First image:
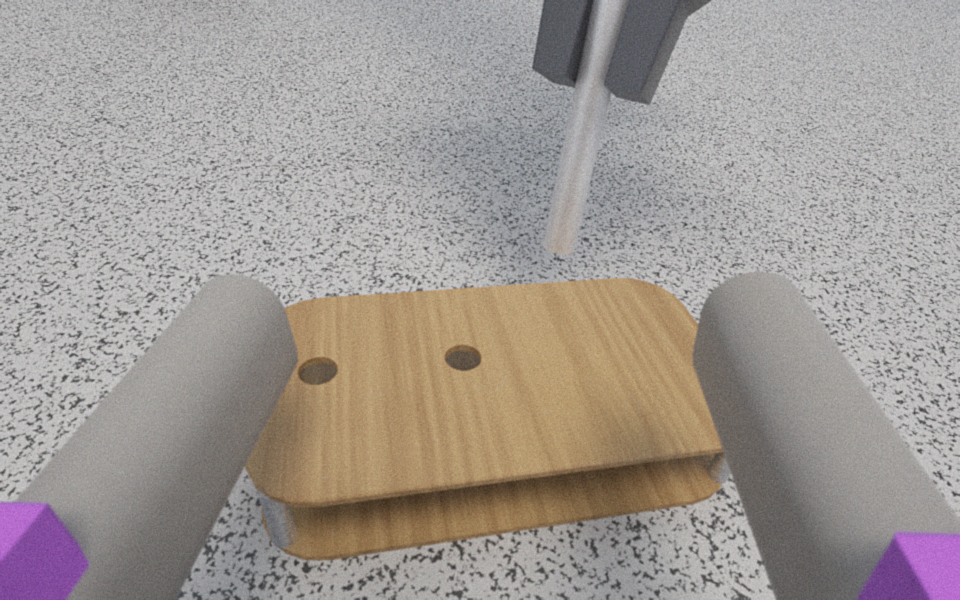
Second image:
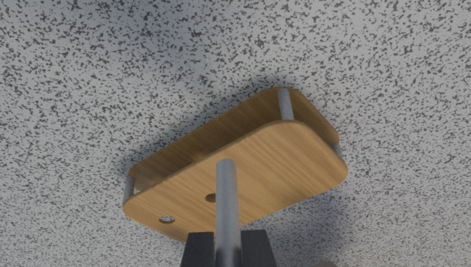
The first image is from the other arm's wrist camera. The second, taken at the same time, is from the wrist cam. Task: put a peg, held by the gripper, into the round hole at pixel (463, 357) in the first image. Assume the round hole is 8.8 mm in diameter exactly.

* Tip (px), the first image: (558, 247)
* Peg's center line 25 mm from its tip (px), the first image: (578, 156)
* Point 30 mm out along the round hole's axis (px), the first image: (470, 250)
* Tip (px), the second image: (226, 166)
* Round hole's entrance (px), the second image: (213, 198)
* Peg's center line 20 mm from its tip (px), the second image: (227, 203)
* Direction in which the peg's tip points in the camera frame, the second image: [-0.03, -0.63, 0.77]
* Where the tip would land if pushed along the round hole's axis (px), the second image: (225, 146)
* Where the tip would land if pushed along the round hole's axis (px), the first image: (552, 278)

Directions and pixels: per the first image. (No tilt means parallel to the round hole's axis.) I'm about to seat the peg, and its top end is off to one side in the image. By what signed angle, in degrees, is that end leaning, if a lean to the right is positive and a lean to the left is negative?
3°

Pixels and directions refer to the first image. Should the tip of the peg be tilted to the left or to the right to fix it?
The tip should be tilted to the right.

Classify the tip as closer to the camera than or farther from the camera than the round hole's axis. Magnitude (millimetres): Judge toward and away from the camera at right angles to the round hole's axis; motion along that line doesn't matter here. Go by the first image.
36 mm farther

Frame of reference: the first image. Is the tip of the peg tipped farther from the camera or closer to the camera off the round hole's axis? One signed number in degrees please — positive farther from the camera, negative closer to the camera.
-9

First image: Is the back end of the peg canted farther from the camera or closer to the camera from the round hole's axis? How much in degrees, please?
9° farther

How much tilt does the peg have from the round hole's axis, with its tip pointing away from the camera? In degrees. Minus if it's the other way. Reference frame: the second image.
10

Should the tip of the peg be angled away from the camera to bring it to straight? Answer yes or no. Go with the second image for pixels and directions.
no

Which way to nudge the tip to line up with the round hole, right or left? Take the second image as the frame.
Left

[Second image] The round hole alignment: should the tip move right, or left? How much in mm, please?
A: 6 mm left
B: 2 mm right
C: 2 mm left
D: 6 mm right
A

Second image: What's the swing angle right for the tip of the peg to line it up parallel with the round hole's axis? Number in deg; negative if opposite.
-1
